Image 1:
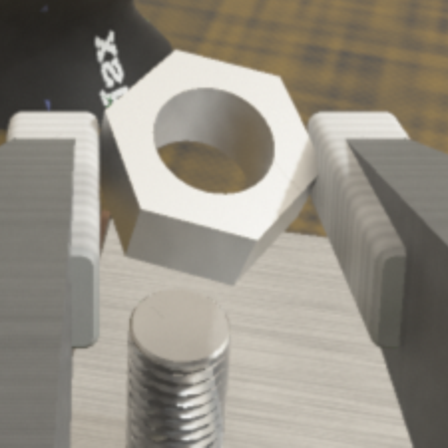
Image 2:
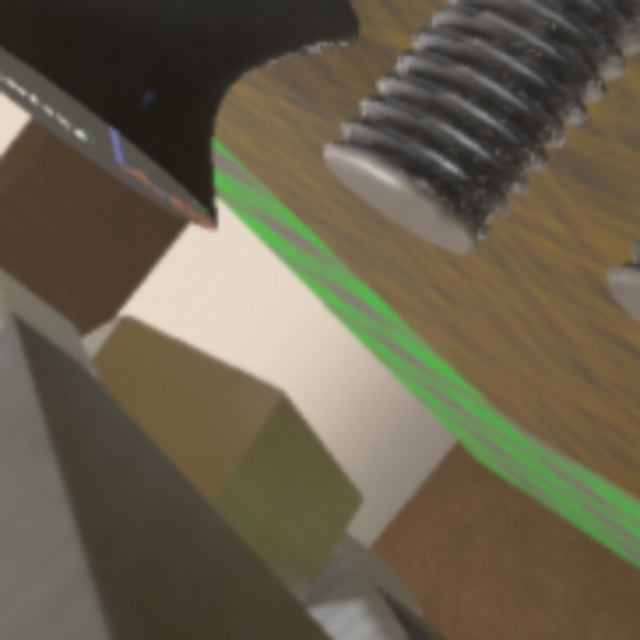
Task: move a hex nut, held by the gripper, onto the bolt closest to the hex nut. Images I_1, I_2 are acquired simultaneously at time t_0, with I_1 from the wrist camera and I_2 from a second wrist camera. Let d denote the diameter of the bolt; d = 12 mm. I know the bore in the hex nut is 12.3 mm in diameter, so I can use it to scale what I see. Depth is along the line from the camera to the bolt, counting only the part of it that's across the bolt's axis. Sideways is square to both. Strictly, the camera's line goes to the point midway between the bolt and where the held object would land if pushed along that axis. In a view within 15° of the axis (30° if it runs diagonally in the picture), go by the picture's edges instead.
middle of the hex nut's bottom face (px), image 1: x=193, y=190
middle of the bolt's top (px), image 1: x=180, y=324
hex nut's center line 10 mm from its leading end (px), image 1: x=213, y=140
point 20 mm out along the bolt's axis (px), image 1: x=187, y=184
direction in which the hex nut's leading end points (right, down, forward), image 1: [-0.13, 0.65, 0.75]
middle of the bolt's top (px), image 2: x=394, y=204
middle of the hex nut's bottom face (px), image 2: x=208, y=415
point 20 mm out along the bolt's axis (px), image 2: x=208, y=436
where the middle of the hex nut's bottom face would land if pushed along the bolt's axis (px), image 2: x=384, y=197
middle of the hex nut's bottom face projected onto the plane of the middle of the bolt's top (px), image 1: x=186, y=321
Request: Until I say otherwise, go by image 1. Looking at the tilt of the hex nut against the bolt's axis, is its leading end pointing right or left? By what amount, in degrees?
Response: left, 10°
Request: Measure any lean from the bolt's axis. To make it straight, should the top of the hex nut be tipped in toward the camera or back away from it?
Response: It should be tipped 20 degrees back away from the camera.
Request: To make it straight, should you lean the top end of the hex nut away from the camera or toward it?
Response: away
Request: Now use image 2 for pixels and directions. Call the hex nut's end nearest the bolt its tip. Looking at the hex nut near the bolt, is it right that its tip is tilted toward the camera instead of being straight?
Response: No
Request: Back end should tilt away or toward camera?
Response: away
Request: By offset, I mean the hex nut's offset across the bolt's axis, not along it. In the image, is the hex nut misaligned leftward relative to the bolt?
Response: Yes
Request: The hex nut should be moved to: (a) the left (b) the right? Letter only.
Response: b
